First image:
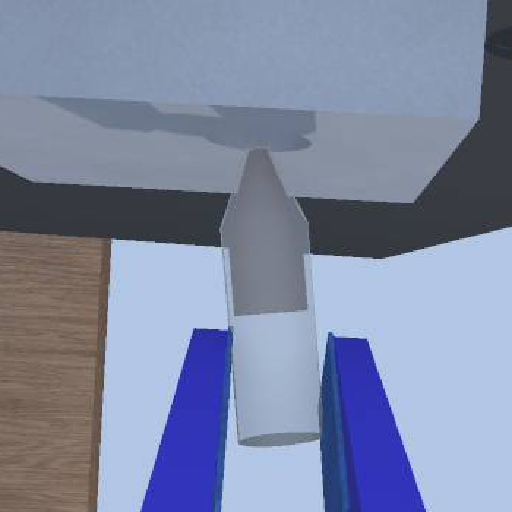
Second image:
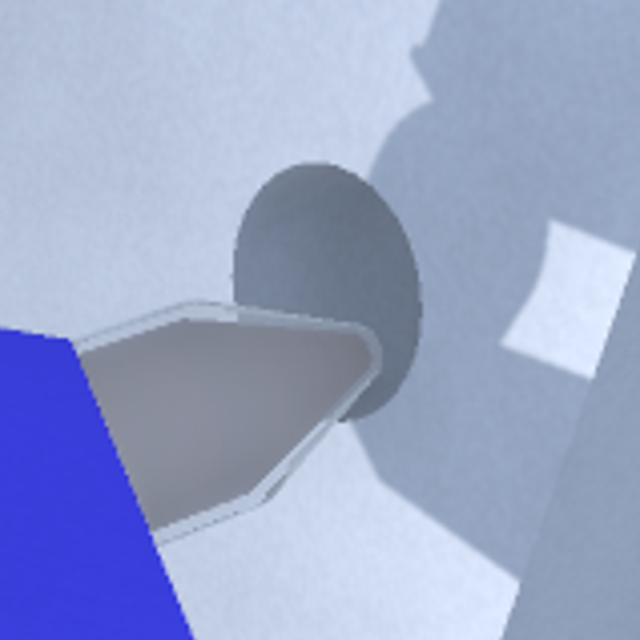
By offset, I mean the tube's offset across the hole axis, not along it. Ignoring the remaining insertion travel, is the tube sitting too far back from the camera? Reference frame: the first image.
No.

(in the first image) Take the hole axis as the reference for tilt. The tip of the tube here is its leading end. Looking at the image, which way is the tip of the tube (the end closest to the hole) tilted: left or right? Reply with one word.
left

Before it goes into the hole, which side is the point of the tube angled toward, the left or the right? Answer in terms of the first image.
It's angled toward the left.

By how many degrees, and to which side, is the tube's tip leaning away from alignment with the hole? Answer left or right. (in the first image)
8 degrees, left
